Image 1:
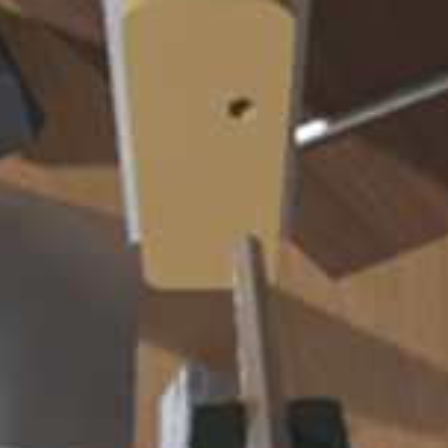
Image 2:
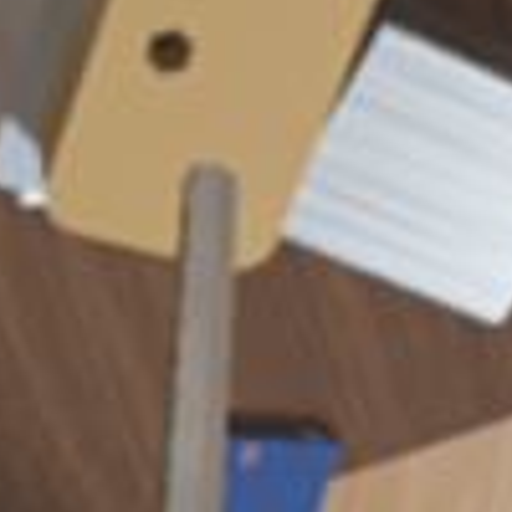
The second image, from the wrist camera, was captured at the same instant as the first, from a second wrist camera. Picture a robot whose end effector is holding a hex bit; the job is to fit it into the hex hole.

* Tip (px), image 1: (247,248)
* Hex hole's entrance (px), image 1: (242,109)
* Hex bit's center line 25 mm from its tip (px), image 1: (255,323)
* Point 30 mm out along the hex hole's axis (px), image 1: (247,241)
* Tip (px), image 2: (210,176)
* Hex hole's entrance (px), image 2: (169,52)
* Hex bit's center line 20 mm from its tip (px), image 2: (199,356)
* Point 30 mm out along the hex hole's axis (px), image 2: (207,170)
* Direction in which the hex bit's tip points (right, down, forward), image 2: [0.12, -0.72, 0.68]
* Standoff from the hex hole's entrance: 31.3 mm
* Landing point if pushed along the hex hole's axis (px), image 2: (170,52)
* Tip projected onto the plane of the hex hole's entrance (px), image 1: (241,109)
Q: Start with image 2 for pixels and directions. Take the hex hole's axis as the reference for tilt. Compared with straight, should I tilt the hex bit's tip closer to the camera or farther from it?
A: Farther from the camera.
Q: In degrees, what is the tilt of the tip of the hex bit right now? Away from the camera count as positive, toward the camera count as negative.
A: -23°
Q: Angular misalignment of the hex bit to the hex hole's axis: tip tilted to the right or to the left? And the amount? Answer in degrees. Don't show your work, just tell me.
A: 16° right
